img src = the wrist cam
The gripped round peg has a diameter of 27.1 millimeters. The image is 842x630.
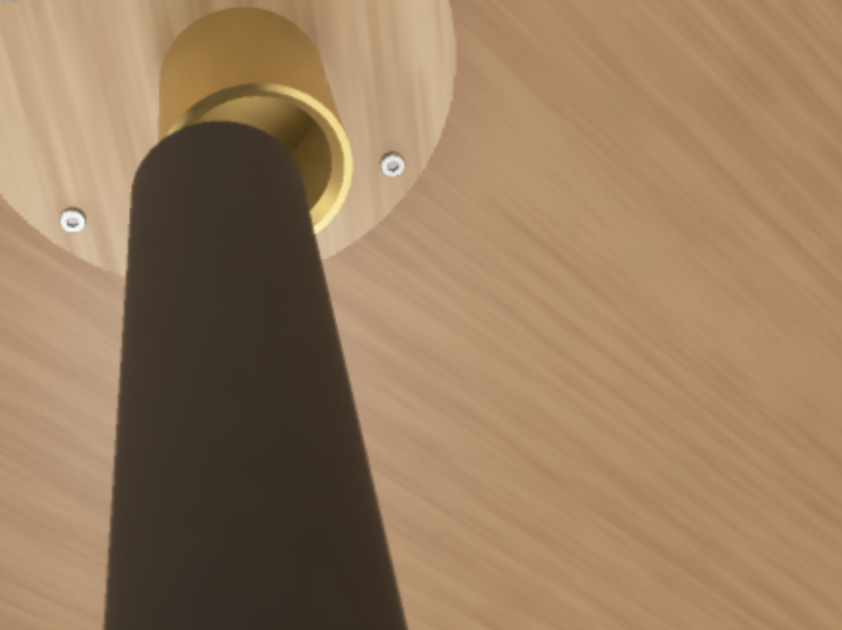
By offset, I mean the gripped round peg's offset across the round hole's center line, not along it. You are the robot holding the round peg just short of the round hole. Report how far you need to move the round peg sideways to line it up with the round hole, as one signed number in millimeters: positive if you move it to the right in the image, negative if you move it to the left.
+7 mm
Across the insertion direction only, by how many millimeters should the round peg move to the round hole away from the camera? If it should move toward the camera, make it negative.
+6 mm
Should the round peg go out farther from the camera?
Yes
